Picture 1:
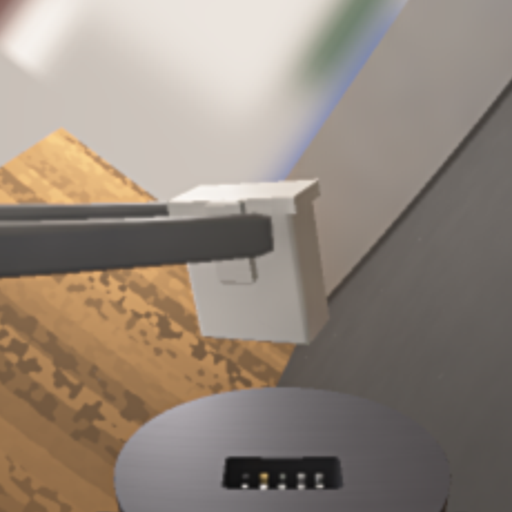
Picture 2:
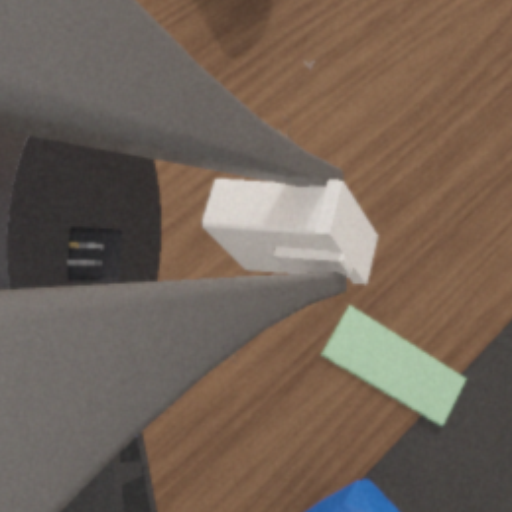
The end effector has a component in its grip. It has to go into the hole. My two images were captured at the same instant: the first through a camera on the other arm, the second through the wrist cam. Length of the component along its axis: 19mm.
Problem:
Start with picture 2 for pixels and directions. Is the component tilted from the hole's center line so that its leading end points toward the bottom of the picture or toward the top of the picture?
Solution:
up

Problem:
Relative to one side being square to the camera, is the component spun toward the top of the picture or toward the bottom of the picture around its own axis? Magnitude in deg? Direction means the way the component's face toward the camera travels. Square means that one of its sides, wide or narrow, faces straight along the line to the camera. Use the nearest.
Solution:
up, 25°

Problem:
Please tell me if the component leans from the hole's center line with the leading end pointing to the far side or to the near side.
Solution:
far side

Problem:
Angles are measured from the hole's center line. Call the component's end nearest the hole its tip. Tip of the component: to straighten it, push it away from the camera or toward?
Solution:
Toward

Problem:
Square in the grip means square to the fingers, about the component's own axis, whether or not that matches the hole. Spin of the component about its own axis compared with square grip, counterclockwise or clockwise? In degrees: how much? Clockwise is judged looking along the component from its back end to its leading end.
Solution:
clockwise, 25°

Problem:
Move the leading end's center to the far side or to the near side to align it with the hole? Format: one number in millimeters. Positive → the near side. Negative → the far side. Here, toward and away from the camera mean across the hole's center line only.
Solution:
-2.2

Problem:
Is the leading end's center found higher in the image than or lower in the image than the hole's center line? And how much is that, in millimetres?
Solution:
higher, 4.9 mm

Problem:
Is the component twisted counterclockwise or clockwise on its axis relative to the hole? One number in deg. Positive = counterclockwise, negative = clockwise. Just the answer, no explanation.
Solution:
-24

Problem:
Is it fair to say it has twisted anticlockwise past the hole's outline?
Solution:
No
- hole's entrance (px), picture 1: (282, 472)
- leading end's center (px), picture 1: (265, 328)
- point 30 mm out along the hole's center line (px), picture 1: (282, 264)
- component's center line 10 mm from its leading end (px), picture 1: (252, 257)
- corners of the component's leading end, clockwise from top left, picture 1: (199, 337), (226, 314), (331, 318), (310, 345)
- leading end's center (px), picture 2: (230, 226)
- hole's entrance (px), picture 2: (96, 254)
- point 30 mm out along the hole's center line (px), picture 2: (305, 262)
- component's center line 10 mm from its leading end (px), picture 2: (297, 230)
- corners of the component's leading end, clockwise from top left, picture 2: (214, 176), (258, 226), (245, 271), (199, 225)
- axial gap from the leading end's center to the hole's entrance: 19.7 mm
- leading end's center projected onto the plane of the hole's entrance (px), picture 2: (90, 220)
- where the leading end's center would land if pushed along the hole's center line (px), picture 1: (266, 453)

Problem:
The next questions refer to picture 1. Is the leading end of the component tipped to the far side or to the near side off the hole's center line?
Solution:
far side

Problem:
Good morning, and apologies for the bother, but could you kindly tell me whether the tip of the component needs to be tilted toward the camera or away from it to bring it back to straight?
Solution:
Toward

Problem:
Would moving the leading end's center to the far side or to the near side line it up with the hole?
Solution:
near side

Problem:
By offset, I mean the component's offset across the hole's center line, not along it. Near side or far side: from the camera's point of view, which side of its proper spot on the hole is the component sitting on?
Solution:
Far side
